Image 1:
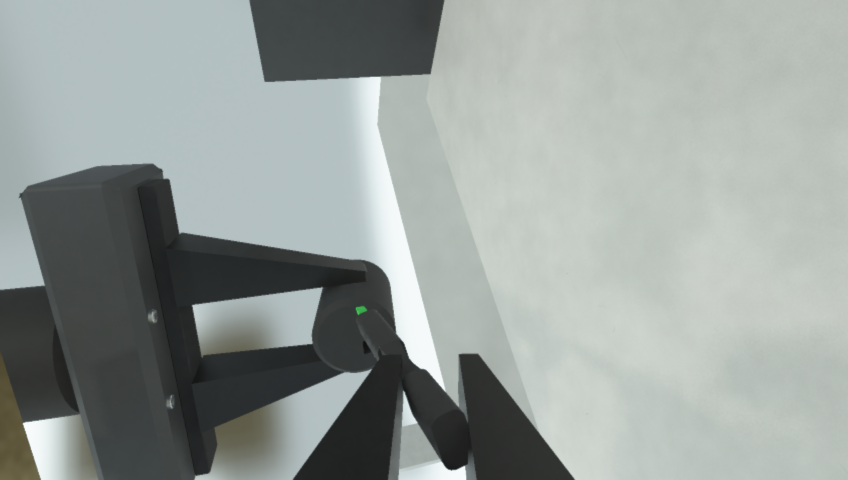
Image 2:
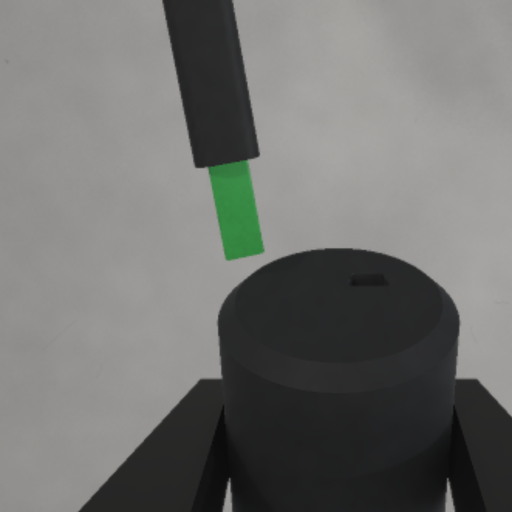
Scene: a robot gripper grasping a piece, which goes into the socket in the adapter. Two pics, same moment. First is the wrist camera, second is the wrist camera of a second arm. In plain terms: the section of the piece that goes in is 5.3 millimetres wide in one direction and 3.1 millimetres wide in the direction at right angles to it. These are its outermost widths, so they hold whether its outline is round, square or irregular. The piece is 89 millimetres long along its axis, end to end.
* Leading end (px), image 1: (361, 312)
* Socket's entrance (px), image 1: (367, 347)
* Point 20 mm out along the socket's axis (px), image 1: (367, 377)
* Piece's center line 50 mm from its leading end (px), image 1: (398, 362)
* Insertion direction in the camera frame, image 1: [-0.12, -0.28, 0.95]
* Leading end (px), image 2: (244, 254)
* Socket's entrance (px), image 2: (368, 279)
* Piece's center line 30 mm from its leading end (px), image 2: (202, 30)
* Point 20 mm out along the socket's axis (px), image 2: (370, 144)
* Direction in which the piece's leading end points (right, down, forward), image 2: [0.15, 0.97, 0.19]
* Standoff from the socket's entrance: 4.6 mm
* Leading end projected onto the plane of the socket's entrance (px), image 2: (246, 283)
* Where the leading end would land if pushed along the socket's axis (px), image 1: (362, 307)
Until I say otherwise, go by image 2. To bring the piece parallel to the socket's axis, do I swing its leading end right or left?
Left
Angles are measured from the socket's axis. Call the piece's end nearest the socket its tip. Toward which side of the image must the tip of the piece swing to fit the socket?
Left
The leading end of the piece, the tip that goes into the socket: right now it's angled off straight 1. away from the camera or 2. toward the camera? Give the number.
2
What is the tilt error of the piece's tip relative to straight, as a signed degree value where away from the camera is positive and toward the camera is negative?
-13°
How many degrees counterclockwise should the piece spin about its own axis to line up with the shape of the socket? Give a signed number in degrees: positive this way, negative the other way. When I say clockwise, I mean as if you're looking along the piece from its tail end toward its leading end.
-14
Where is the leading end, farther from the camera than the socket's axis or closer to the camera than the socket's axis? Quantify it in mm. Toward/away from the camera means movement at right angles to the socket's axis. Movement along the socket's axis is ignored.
Closer, 0.2 mm
